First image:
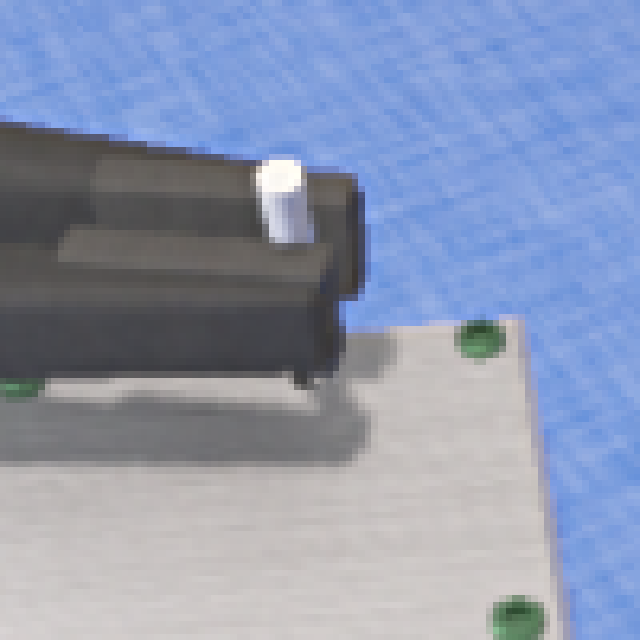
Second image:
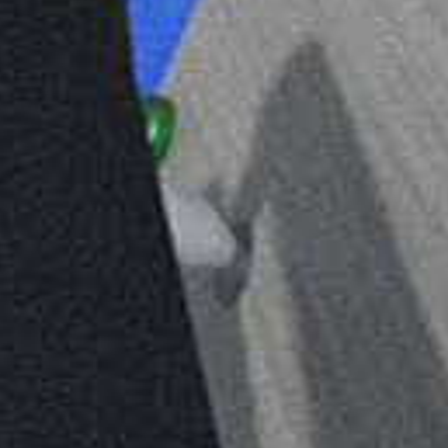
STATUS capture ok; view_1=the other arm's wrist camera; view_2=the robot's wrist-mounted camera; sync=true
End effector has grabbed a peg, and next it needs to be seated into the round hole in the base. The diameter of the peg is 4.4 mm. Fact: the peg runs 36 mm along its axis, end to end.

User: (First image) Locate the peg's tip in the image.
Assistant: [321, 373]
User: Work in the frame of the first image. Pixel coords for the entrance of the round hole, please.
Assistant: [313, 375]
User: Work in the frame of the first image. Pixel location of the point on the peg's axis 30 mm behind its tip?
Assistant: [286, 210]
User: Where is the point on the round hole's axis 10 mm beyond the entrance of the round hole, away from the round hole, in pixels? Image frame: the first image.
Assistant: [305, 309]
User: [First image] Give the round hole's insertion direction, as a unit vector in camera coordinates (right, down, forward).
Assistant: [0.05, 0.71, 0.70]
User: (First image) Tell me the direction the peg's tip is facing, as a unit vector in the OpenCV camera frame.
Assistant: [0.07, 0.53, 0.85]
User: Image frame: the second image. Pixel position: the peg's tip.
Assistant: [225, 250]
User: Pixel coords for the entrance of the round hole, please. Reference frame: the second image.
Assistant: [233, 264]
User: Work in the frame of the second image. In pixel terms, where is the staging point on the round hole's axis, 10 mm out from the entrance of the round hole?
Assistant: [84, 221]
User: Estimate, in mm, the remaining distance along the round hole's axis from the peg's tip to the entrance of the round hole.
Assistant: 0 mm
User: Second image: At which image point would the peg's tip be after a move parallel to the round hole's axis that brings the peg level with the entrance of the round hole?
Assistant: [231, 252]
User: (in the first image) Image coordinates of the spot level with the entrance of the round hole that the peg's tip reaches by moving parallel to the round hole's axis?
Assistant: [322, 376]
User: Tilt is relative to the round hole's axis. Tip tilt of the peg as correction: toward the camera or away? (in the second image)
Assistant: As correction, the tip should be tilted 9° toward the camera.
